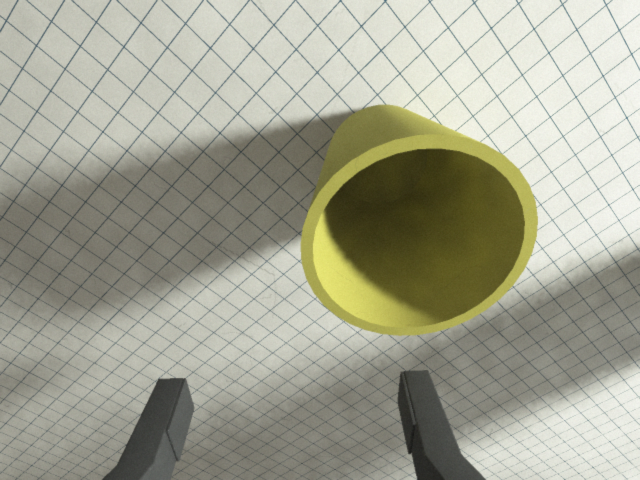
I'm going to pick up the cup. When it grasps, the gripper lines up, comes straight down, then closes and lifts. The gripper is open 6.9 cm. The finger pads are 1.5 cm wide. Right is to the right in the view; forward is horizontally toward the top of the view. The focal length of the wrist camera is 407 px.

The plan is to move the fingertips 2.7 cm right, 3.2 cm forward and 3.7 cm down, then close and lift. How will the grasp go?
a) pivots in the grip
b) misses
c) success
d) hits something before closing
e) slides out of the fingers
d

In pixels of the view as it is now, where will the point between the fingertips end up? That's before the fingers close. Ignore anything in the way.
[368, 249]

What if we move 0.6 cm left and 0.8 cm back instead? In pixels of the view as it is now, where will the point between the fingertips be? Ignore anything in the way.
[278, 404]

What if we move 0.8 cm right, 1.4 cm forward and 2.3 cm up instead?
[319, 426]

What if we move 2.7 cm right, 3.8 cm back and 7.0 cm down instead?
[352, 326]
